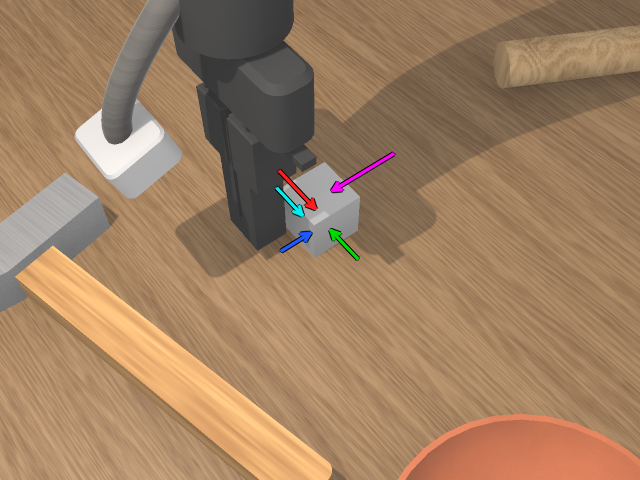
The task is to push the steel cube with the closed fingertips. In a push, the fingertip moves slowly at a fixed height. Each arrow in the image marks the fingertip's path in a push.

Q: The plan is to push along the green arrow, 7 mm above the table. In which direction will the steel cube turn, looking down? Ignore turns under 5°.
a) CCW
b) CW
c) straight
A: c
